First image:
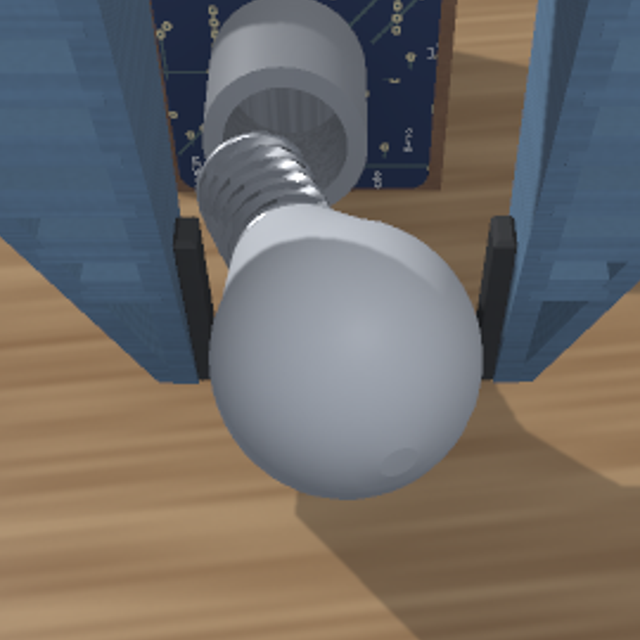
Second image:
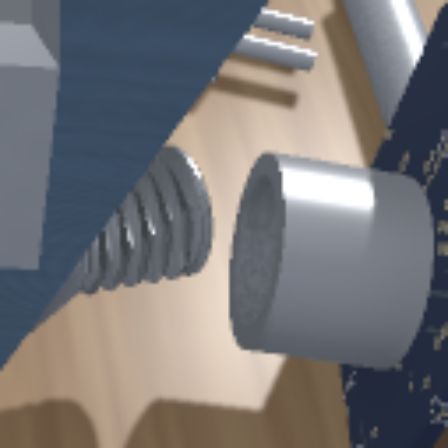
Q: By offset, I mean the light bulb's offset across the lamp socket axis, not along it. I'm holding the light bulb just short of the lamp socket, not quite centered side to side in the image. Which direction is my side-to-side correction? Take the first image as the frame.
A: Rightward.

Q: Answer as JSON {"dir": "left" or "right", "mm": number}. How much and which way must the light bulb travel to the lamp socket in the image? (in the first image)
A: {"dir": "right", "mm": 4}

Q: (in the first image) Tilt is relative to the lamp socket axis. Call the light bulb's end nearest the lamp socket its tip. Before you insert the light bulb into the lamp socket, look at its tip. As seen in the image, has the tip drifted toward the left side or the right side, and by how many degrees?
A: The left side, 21.4 degrees

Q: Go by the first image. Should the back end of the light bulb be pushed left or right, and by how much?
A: Left, 21.4°
